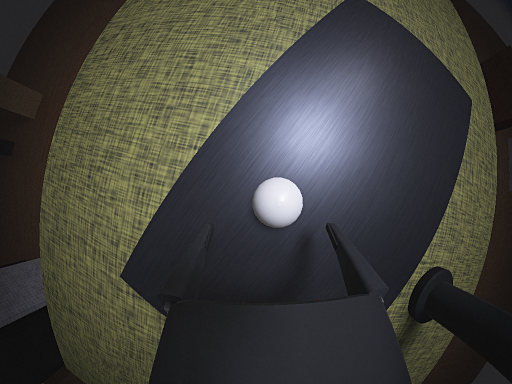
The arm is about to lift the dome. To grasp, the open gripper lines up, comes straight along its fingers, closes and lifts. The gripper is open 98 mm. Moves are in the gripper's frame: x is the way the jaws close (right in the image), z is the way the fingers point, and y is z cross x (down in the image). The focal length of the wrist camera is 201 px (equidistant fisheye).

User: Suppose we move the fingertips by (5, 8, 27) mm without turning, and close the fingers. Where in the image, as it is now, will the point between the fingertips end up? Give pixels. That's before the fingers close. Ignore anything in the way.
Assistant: (274, 215)

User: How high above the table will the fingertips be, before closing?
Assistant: 11 mm

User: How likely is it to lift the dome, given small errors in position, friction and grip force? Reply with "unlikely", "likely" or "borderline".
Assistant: borderline

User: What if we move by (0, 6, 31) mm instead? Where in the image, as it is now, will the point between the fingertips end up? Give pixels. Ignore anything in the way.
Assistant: (269, 211)

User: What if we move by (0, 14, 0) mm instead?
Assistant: (270, 238)
